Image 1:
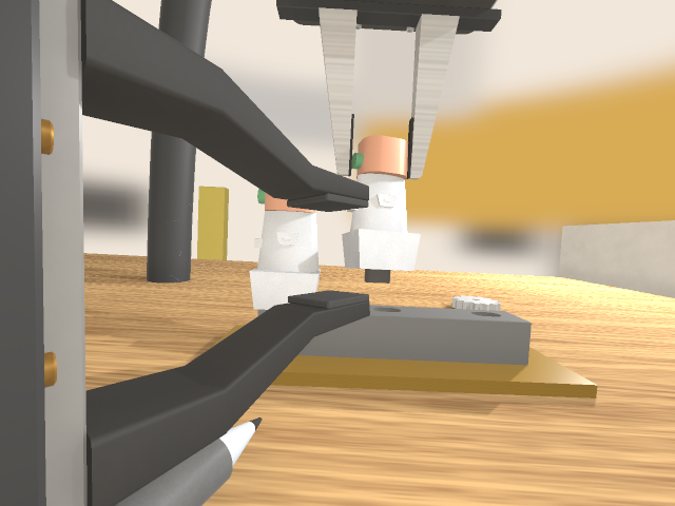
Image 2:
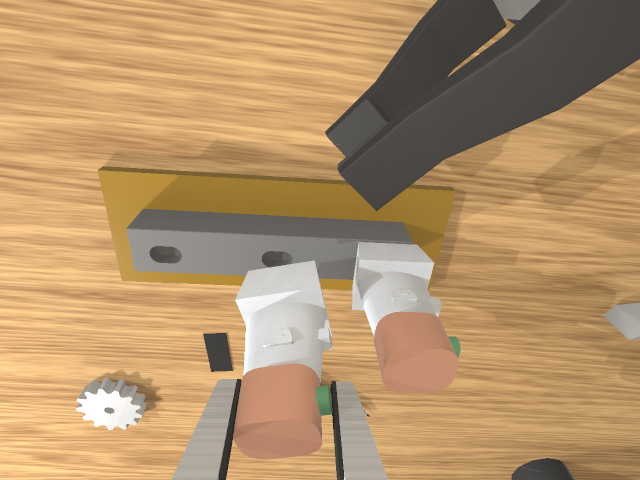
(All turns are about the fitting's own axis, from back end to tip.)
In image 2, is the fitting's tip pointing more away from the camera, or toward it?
away

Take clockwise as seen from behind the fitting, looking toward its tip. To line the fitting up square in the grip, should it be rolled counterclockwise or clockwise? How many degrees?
14.7° clockwise

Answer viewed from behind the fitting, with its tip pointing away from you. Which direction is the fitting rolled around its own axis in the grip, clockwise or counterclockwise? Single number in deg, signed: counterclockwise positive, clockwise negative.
14.7

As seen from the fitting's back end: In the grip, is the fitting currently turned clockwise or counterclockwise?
counterclockwise
